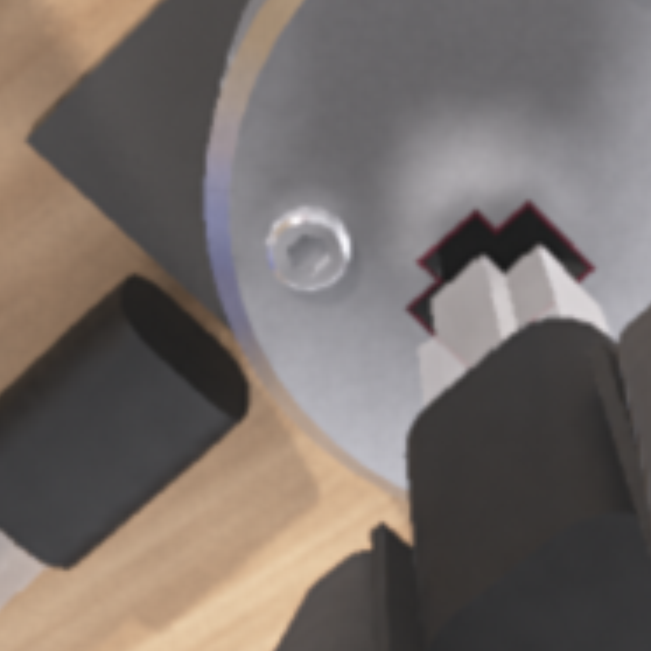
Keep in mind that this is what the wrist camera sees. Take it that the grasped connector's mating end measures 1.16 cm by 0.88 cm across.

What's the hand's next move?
It's lined up and straight, so slide it straight in.
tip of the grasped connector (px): (508, 326)
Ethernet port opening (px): (500, 288)
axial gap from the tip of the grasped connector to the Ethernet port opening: 6.7 mm
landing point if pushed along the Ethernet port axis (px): (499, 288)
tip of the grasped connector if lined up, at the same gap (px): (508, 326)
